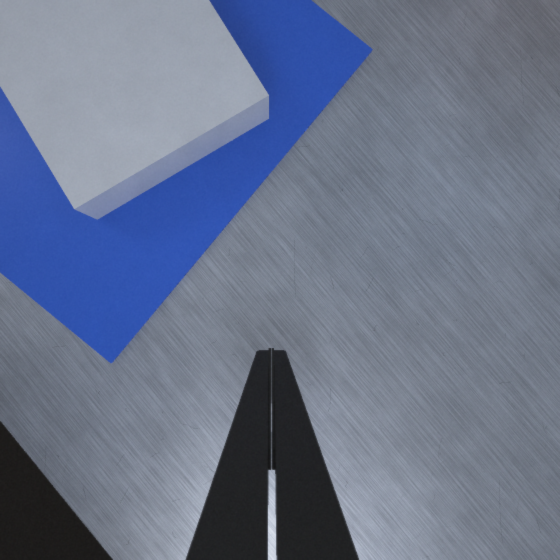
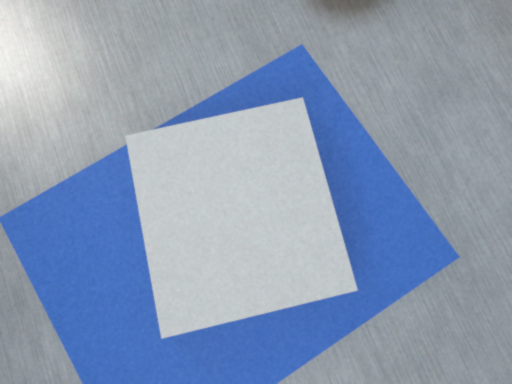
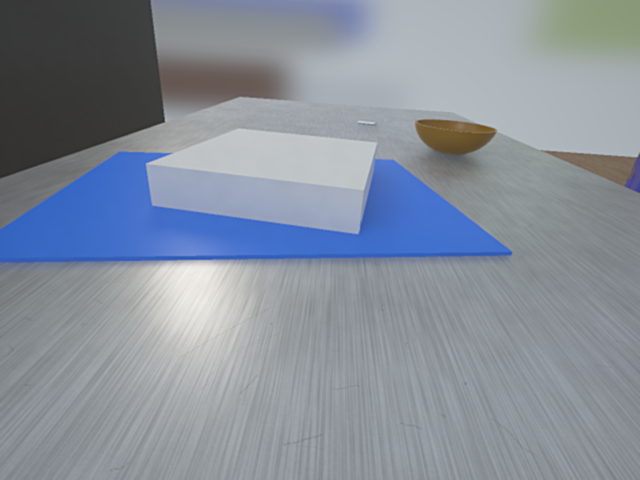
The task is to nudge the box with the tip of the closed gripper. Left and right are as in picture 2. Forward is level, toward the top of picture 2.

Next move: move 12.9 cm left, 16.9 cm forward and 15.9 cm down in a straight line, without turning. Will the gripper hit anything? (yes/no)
yes
